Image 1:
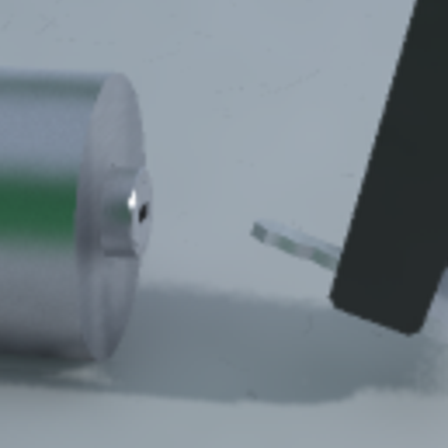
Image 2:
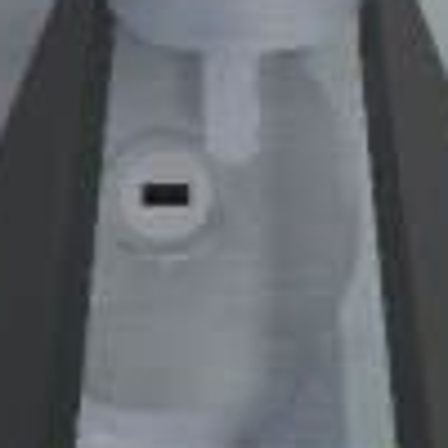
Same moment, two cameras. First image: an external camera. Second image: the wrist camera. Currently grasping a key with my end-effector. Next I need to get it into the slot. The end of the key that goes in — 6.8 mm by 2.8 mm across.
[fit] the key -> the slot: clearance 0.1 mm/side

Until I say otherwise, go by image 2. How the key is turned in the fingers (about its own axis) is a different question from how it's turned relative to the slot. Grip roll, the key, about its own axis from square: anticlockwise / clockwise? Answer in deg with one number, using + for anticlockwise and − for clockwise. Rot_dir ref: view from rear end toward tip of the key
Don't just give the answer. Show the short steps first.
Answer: Across its tip, its midline runs from (225, 154) to (241, 154)
Square in the fingers, that would run from (225, 154) to (241, 154)
So it's rolled about 0°
Answer: 0

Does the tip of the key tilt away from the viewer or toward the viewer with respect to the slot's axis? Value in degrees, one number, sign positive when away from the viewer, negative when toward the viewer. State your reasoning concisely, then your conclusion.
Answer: Tip at (233, 154)
20 mm back along its center line: (234, 43)
If it were straight, that would be at (233, 97)
The difference has a component of 57.5 px away from the viewer
At about 8.69 px/mm, that's 57.5 / 8.69 = 6.6 mm
Its rear end leans asin(6.6 / 20) = 19° that way, so its tip points toward the viewer
Answer: -19

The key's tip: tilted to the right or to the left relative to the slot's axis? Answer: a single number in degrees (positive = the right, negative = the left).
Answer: -2

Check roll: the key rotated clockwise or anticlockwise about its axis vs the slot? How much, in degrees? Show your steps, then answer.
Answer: Across its tip, its midline runs from (225, 154) to (241, 154)
Matched to the slot, that would run from (225, 154) to (241, 154)
So it's rolled about 0°
Answer: 0 degrees

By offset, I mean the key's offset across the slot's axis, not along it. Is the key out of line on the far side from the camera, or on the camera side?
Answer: On the camera side, 2.7 mm.

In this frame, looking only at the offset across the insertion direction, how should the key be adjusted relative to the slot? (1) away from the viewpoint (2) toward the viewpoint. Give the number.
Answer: 1
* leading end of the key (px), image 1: (254, 226)
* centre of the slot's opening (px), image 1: (142, 213)
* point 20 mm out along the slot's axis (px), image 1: (243, 220)
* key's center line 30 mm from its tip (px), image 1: (402, 287)
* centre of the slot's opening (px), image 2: (165, 194)
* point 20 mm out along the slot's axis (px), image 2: (158, 150)
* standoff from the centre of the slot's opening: 24.0 mm
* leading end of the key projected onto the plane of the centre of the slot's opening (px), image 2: (233, 207)
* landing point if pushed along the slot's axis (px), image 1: (130, 218)
